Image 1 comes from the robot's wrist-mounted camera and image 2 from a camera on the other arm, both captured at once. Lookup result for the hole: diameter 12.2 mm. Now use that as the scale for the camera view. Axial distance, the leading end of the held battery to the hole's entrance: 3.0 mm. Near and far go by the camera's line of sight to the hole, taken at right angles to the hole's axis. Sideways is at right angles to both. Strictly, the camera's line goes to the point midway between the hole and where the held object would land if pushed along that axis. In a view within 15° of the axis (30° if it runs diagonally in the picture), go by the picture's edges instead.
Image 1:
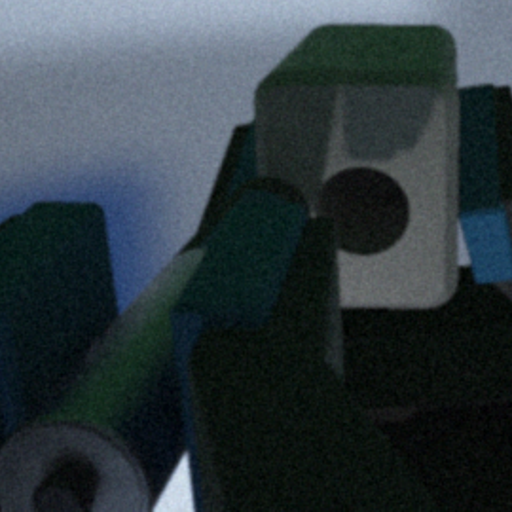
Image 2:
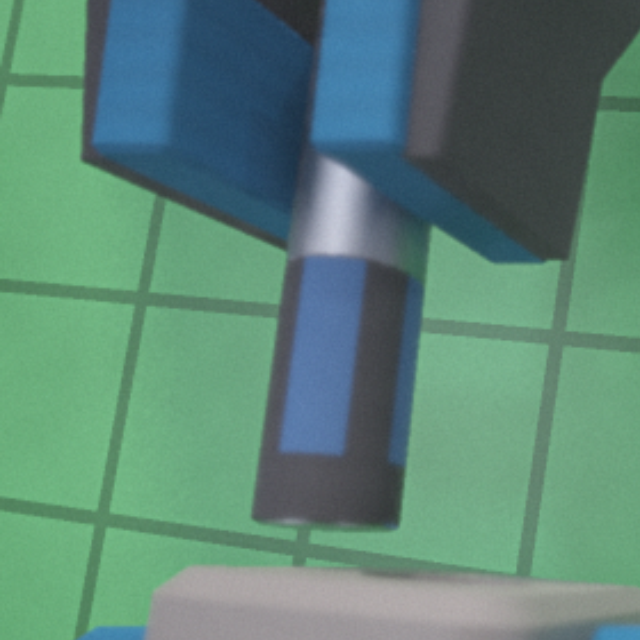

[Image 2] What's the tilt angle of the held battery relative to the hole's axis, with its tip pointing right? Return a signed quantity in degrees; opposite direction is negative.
1
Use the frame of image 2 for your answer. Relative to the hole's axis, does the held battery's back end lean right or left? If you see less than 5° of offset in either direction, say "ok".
ok
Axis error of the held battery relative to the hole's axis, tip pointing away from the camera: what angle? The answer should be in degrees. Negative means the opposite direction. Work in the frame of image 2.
-3
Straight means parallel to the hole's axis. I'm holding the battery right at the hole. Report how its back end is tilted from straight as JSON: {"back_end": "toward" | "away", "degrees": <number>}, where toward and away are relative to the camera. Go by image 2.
{"back_end": "away", "degrees": 3}
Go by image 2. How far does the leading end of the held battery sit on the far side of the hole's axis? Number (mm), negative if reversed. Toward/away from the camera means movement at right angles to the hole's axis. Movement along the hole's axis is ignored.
6.4
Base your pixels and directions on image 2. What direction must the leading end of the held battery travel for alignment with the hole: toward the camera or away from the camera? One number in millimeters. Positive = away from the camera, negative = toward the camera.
-6.4
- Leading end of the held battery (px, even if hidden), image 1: (269,215)
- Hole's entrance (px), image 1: (362,211)
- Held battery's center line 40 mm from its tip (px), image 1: (101,447)
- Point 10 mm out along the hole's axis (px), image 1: (351,249)
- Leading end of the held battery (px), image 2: (326,527)
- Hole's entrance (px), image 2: (447,579)
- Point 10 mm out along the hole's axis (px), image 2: (464,444)
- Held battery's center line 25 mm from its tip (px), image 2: (363,223)
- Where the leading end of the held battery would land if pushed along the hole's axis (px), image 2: (321,567)
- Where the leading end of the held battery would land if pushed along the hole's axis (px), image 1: (275,205)
